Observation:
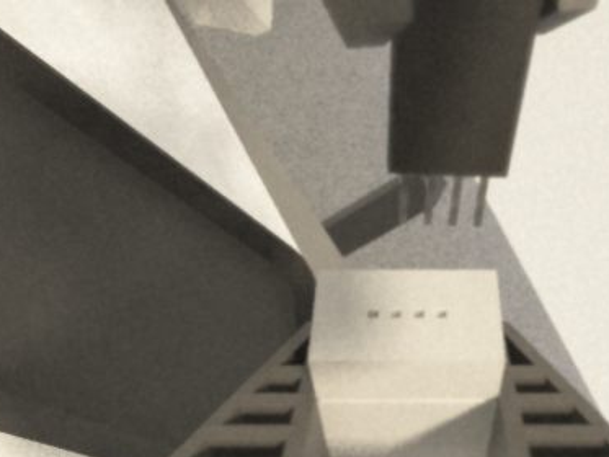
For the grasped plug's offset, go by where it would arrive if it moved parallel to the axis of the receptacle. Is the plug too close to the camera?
No.
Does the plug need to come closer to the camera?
Yes.
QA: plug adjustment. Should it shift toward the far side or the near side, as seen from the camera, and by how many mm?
Near side, 4 mm
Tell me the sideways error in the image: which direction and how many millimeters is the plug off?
Right, 3 mm
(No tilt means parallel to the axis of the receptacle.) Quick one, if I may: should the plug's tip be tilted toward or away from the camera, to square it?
Away
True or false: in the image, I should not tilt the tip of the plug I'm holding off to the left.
True
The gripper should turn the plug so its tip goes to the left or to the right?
So the tip goes to the right.
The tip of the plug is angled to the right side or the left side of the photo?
It is angled to the left side.
